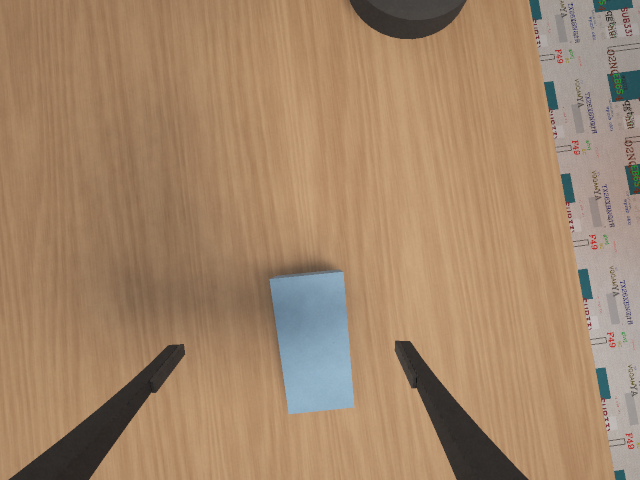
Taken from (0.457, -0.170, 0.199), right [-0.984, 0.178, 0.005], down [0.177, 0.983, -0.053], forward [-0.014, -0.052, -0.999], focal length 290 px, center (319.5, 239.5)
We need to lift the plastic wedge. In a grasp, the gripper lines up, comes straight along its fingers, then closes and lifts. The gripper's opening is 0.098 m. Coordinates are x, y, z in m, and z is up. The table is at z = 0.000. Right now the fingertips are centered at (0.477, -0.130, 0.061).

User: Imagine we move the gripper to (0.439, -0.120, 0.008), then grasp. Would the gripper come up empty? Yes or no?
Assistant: Yes

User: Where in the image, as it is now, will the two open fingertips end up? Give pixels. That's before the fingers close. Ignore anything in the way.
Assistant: (284, 327) and (434, 324)

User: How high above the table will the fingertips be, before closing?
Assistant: 0.008 m
